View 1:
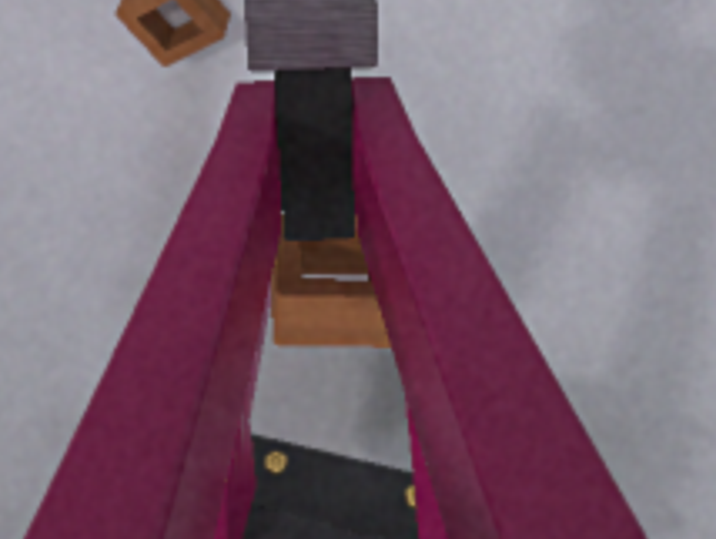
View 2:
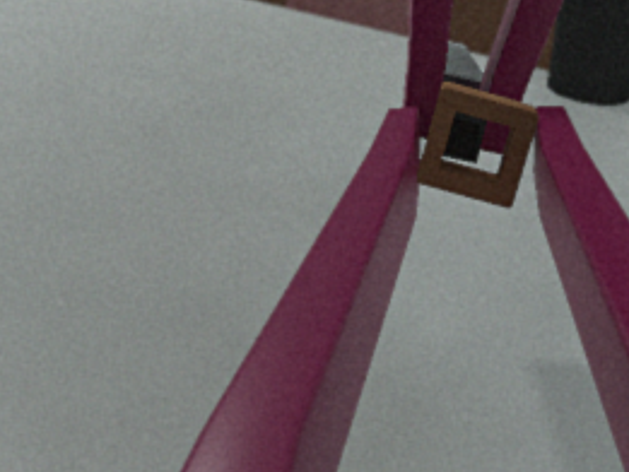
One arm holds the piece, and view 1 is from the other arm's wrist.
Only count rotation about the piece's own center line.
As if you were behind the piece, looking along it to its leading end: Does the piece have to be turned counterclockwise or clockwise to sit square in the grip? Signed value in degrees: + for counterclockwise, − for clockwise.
16
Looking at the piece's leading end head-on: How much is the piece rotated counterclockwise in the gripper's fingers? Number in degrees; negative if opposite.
16
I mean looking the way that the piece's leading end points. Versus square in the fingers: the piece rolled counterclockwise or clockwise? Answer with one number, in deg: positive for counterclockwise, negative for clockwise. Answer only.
-16
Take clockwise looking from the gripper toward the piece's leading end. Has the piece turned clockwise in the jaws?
yes
